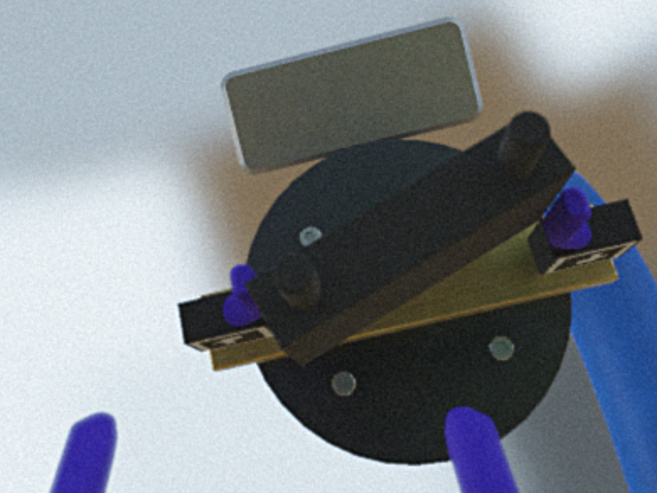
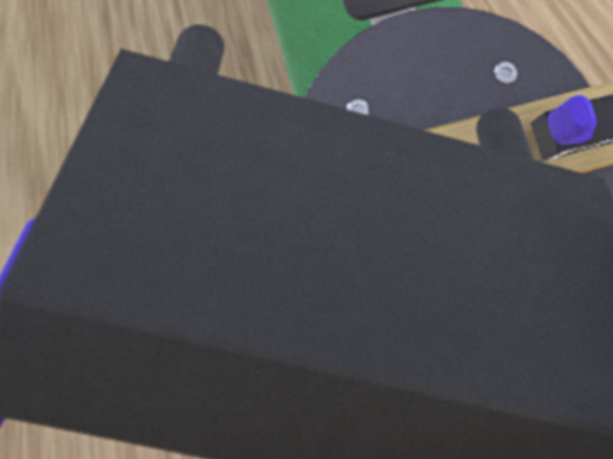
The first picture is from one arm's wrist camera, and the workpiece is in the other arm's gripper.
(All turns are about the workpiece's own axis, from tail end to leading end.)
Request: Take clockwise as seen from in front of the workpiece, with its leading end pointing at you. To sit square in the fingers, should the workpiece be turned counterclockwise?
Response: no
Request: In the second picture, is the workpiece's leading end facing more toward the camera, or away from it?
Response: away
